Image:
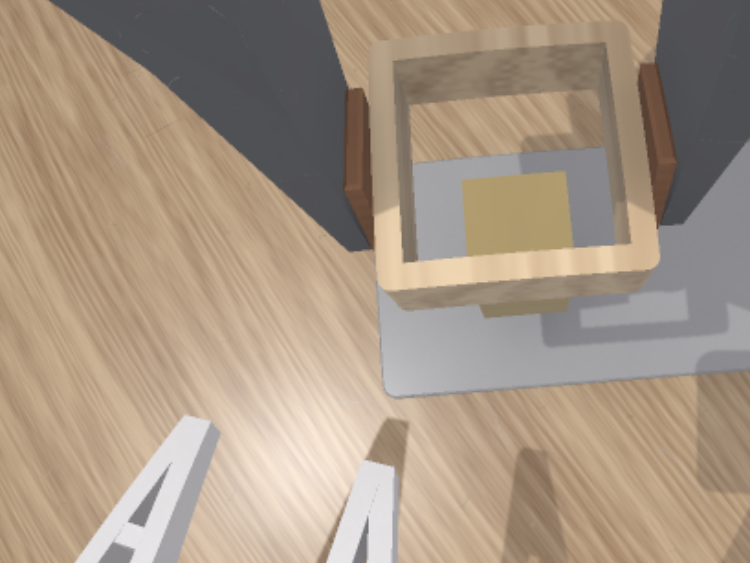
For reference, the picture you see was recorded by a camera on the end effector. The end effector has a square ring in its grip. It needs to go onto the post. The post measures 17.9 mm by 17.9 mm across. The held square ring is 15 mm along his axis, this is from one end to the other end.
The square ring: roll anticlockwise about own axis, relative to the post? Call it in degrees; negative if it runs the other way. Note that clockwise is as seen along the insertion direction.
0

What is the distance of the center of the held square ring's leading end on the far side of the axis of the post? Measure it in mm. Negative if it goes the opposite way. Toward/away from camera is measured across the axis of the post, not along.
-0.2

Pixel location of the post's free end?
(517, 224)

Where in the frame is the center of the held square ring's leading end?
(511, 183)

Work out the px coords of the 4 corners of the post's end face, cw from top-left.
(461, 179), (565, 171), (575, 271), (468, 280)

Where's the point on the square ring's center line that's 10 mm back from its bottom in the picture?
(508, 158)

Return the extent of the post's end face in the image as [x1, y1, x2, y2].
[461, 171, 575, 280]

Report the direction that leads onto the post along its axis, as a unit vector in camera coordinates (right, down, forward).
[0.05, 0.05, 1.00]

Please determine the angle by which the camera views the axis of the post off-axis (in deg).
16 deg

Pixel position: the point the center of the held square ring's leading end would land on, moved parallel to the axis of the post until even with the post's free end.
(515, 226)
